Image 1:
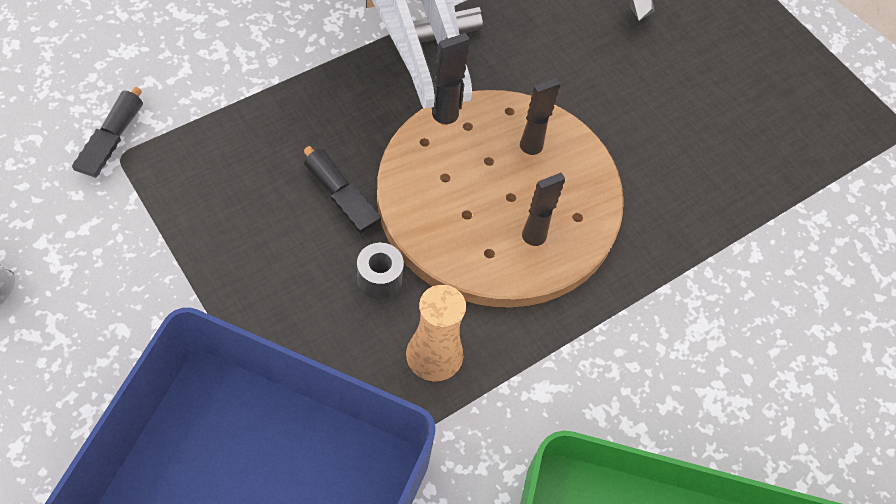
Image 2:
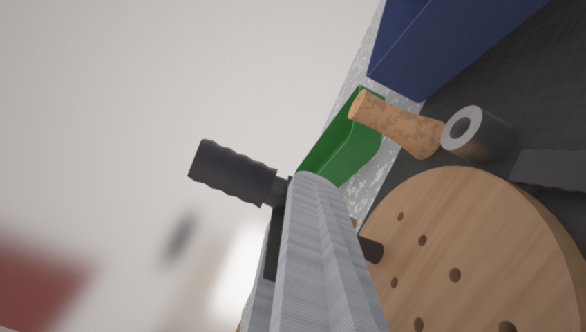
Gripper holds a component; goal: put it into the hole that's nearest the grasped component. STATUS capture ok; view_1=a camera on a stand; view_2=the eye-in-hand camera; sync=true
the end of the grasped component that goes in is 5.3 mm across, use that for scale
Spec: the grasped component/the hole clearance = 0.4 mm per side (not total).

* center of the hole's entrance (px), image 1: (445, 177)
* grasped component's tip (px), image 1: (444, 121)
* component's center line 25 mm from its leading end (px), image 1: (448, 92)
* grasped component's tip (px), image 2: (353, 225)
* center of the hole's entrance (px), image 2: (454, 274)
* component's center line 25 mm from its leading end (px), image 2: (294, 200)
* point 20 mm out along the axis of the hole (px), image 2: (414, 257)
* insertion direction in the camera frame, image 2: [0.90, 0.41, 0.13]
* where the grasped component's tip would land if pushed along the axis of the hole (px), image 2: (463, 272)
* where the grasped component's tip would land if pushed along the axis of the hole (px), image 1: (437, 175)
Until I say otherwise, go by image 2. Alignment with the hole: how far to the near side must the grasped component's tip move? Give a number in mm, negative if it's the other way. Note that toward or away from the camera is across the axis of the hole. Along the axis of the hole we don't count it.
-3.9
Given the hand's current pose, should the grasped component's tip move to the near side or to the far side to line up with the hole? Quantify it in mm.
3.9 mm to the far side
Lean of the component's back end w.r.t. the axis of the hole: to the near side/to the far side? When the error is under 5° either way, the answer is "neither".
neither
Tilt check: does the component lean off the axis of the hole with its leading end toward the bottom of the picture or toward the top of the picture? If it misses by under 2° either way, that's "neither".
neither
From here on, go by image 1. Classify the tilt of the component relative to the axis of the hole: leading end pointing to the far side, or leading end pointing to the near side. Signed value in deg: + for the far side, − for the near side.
0
